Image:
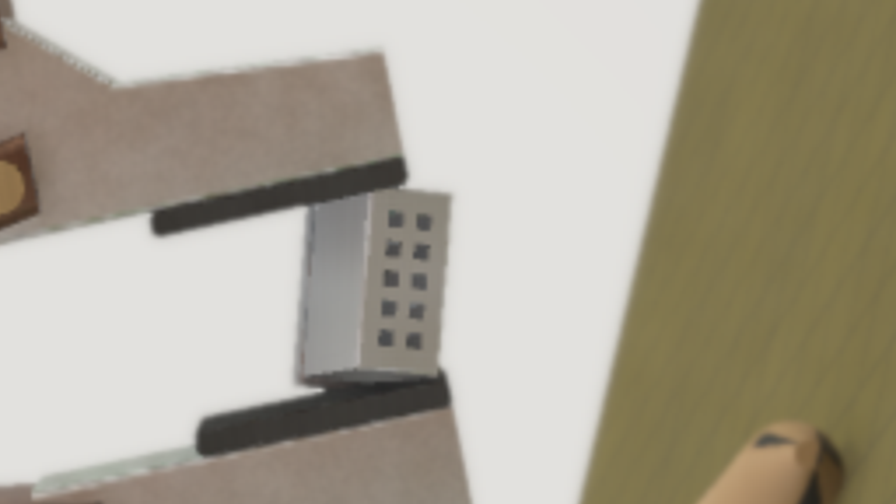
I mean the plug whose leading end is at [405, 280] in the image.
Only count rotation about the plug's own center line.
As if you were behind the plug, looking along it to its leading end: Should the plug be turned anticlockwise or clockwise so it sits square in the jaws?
Clockwise

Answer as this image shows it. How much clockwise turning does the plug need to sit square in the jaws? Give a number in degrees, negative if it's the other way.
-18

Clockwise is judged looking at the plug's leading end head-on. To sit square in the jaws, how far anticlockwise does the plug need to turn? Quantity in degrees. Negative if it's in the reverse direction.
18

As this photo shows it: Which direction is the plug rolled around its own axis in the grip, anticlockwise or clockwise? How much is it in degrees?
18° clockwise
